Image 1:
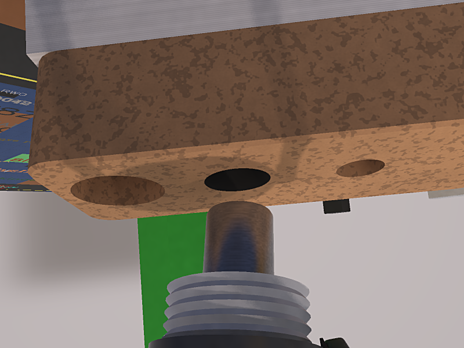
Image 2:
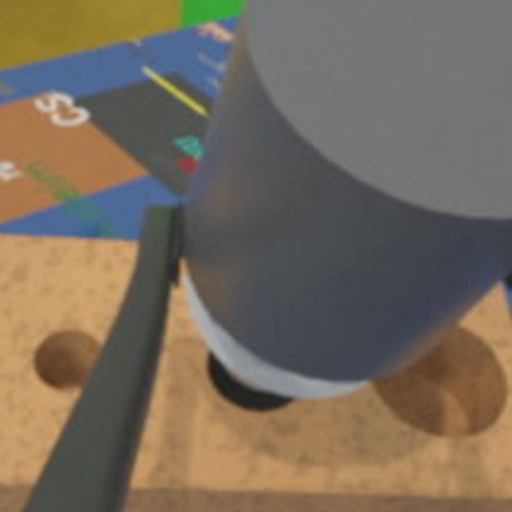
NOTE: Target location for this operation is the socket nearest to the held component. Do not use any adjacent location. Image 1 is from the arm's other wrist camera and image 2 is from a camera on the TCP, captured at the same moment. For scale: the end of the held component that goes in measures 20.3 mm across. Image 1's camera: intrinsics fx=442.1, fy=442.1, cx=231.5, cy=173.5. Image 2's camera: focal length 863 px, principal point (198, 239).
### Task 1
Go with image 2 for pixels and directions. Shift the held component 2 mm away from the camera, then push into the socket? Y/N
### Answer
No. Swing the held component's back end 7 deg left and 7 deg away from the camera, pivoting on its leading end. Then make that move, and guide it straight in.
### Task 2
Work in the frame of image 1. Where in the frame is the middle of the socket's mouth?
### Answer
(237, 180)
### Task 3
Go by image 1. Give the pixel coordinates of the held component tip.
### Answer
(239, 214)
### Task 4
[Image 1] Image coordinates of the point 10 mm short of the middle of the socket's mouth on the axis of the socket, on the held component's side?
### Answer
(239, 210)
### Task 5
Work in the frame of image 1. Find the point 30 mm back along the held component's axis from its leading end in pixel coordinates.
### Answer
(237, 315)
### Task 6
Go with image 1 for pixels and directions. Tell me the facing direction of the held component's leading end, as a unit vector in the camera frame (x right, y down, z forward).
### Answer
[0.03, -0.87, 0.49]
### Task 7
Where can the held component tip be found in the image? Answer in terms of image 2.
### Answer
(265, 343)
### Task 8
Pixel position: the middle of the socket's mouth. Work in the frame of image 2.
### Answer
(256, 366)
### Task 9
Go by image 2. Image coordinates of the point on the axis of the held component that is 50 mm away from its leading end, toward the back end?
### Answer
(345, 208)
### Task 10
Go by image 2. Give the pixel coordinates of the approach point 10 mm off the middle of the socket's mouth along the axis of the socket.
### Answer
(263, 340)
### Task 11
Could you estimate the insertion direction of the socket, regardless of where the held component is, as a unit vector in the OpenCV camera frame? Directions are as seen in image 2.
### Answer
[-0.09, 0.63, 0.77]
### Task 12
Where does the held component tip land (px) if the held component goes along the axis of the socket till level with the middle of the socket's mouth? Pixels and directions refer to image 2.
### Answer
(256, 374)
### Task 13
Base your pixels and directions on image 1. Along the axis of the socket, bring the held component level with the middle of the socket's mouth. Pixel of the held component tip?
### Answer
(237, 178)
